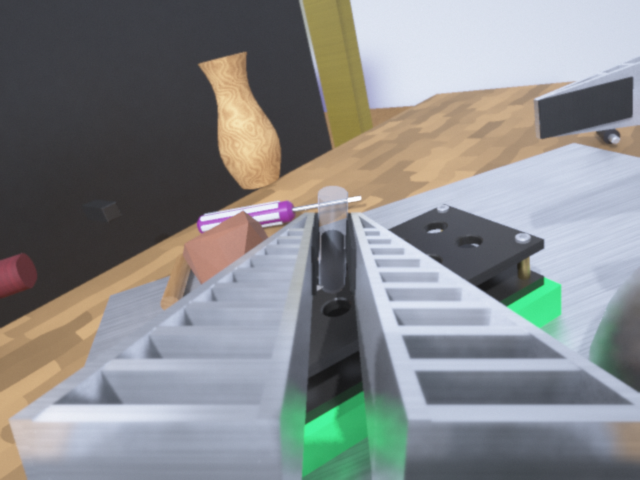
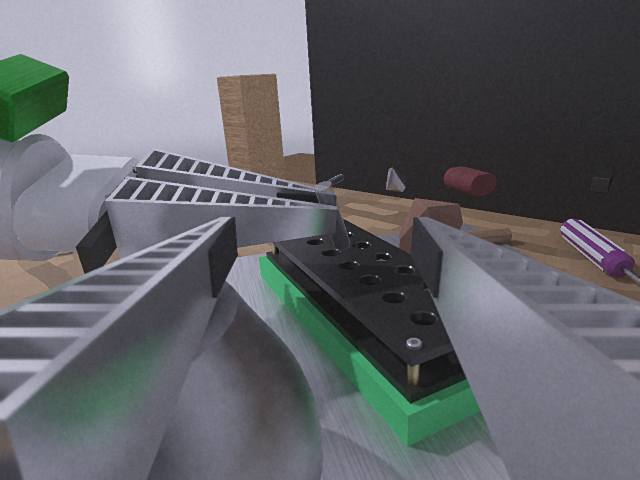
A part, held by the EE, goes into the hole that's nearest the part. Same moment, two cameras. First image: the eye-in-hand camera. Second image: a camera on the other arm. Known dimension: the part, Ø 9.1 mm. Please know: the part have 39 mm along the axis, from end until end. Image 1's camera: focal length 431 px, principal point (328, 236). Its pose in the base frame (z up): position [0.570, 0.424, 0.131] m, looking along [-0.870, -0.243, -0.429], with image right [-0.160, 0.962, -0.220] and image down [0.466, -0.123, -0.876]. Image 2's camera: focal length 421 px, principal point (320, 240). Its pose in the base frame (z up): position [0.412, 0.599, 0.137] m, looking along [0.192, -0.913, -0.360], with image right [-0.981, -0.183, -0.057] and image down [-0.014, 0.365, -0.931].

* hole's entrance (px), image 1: (336, 307)
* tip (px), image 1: (332, 284)
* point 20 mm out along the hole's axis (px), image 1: (324, 261)
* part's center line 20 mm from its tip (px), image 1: (332, 242)
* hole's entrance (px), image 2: (348, 265)
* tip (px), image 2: (342, 246)
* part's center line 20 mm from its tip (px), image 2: (333, 217)
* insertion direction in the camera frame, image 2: [0.06, 0.93, 0.36]
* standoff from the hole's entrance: 12 mm
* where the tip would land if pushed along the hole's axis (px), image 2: (343, 266)
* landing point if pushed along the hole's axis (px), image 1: (339, 311)

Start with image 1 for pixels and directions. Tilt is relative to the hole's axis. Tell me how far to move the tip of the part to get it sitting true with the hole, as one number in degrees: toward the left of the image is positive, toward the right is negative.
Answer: -10.5°

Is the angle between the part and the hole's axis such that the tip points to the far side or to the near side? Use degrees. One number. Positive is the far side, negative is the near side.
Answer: +15.3

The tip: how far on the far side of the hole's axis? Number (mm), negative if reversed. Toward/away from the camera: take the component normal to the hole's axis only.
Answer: -3
